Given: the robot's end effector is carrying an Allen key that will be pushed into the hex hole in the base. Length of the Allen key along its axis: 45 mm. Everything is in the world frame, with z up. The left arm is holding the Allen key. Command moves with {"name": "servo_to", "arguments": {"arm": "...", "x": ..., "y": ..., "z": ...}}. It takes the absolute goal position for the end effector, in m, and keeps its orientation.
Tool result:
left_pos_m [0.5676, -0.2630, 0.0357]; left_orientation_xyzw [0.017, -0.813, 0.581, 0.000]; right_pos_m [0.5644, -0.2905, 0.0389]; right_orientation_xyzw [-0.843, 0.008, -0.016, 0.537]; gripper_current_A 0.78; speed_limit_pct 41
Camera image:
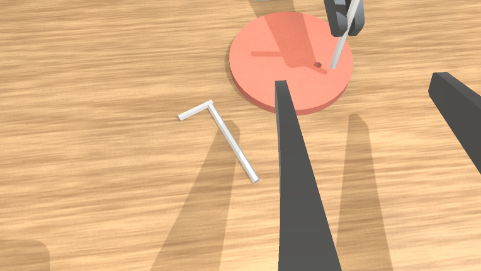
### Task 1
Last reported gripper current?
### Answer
0.78 A
